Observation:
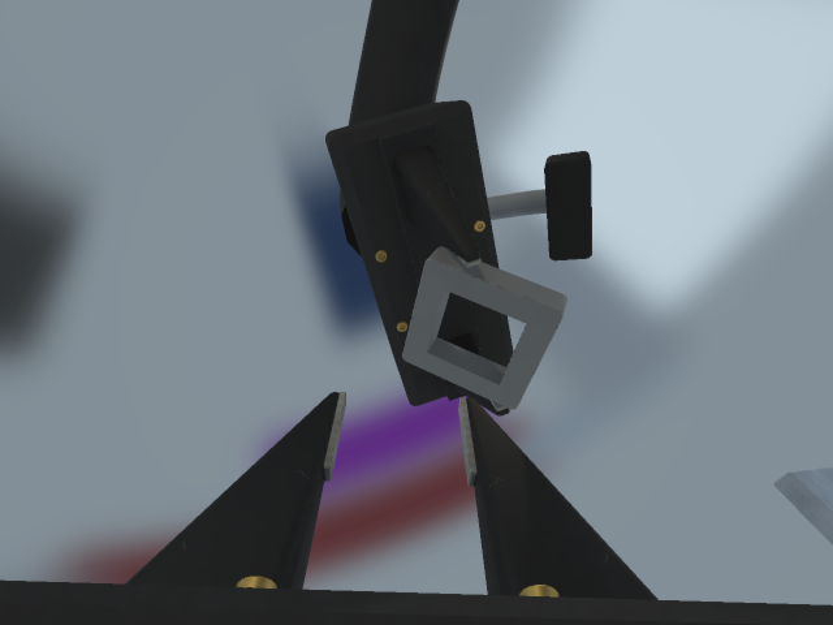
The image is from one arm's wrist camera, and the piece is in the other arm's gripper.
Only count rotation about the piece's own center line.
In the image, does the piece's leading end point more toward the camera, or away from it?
toward
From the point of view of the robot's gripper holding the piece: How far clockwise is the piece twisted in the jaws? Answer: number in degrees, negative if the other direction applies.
-27
